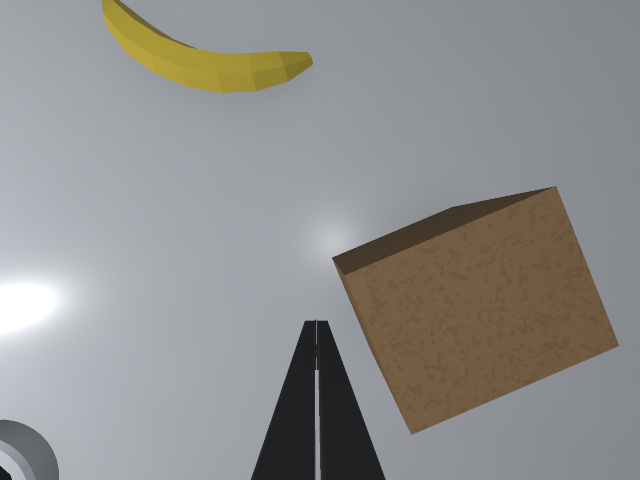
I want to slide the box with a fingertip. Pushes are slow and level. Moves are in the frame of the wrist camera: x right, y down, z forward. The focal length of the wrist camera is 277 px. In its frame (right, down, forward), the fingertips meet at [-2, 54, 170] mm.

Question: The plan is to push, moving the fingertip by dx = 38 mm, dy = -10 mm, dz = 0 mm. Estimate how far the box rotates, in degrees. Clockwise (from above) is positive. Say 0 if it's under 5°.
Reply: 0

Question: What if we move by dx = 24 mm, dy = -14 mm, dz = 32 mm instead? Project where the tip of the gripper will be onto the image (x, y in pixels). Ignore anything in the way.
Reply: [350, 295]

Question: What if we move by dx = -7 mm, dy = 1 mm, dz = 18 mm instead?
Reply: [306, 321]

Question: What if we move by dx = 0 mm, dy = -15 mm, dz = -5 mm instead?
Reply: [316, 305]

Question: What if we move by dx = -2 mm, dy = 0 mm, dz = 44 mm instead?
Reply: [314, 309]

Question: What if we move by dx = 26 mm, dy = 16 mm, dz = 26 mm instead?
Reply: [354, 339]

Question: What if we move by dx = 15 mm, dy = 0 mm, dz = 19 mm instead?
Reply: [337, 319]

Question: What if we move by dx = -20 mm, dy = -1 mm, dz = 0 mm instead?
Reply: [283, 327]
